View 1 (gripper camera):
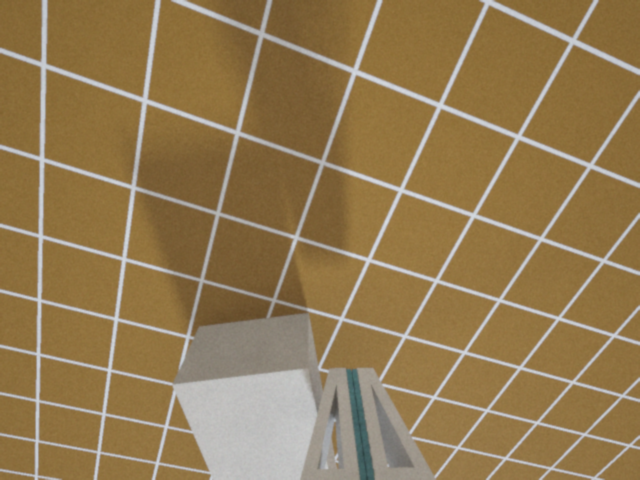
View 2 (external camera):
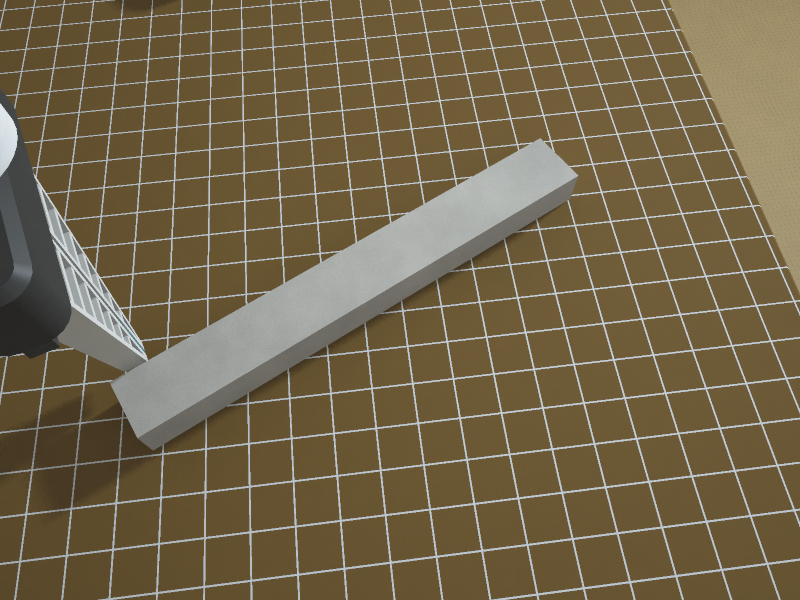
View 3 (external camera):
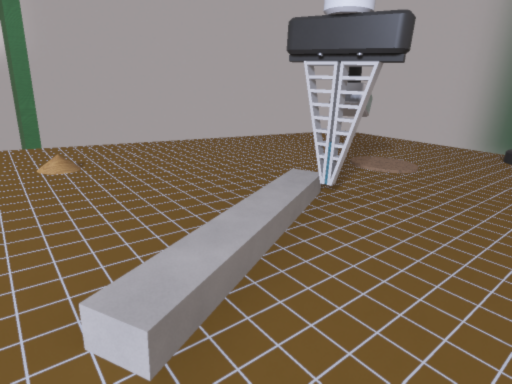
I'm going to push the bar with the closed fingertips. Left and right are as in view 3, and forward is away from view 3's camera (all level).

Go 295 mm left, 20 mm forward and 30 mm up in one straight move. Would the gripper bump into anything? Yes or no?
Yes
